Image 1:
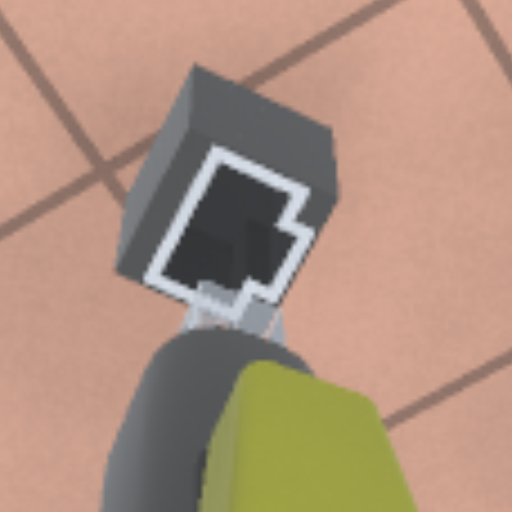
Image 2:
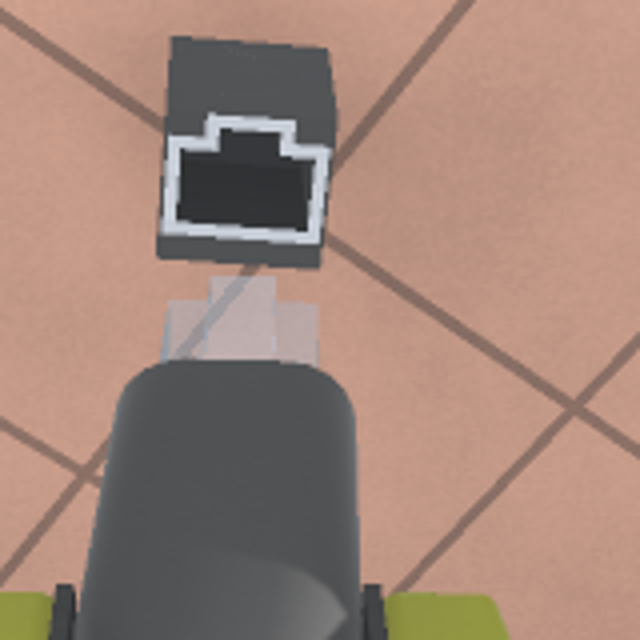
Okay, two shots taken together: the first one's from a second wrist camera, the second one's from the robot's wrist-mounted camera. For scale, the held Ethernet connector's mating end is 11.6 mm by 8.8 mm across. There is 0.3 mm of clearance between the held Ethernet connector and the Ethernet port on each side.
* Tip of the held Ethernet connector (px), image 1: (213, 358)
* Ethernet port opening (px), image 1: (225, 235)
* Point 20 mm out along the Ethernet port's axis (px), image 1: (222, 327)
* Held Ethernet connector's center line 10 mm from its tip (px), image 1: (213, 410)
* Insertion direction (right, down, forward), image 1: [0.02, -0.40, 0.92]
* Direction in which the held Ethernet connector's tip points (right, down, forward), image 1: [0.01, -0.36, 0.93]
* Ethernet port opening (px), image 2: (244, 190)
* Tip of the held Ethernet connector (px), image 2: (243, 337)
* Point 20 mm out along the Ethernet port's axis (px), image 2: (247, 287)
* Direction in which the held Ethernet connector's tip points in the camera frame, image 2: [0.05, -0.55, 0.84]
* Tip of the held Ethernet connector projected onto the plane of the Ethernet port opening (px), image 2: (240, 198)
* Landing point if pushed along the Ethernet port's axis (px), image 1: (218, 228)
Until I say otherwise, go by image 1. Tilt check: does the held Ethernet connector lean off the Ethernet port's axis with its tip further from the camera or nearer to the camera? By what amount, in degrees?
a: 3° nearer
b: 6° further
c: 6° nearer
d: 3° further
d
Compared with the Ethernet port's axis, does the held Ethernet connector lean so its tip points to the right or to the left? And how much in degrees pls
Left, 1°
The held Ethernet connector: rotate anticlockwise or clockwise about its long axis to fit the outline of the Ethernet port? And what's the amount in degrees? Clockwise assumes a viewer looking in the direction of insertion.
Clockwise, 5°
